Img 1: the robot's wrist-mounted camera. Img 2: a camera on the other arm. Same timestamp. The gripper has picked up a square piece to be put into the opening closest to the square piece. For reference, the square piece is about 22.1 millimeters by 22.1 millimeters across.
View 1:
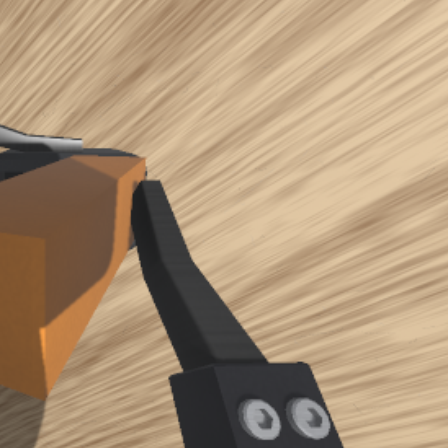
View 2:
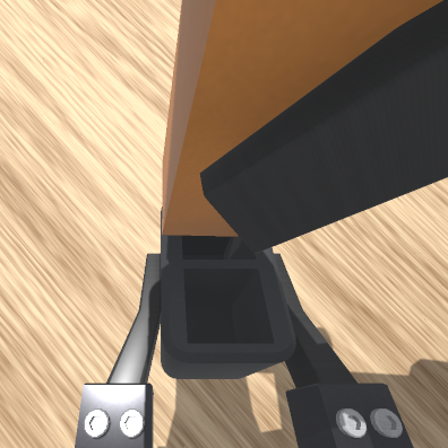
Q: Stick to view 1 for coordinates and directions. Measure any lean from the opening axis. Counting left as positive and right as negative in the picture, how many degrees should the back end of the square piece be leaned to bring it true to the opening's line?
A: -21°

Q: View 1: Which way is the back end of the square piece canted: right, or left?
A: It's canted left.

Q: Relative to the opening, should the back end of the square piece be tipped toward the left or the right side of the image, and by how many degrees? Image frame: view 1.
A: Toward the right side, 21 degrees

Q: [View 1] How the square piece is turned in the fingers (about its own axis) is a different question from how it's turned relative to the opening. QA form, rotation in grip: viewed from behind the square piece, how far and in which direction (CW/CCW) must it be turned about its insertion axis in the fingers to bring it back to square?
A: 2° CW

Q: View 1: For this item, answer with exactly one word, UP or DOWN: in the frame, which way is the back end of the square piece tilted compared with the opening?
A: DOWN

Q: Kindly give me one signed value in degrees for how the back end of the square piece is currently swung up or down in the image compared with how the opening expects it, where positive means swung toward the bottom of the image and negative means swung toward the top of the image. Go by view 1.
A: +3°

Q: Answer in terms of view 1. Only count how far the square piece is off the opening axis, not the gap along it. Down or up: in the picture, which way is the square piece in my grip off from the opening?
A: up

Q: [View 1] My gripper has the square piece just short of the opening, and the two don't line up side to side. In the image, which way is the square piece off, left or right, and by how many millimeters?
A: Right, 2.3 mm

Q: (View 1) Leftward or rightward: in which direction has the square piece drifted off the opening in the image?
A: Rightward

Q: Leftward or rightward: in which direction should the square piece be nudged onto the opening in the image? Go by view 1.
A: Leftward
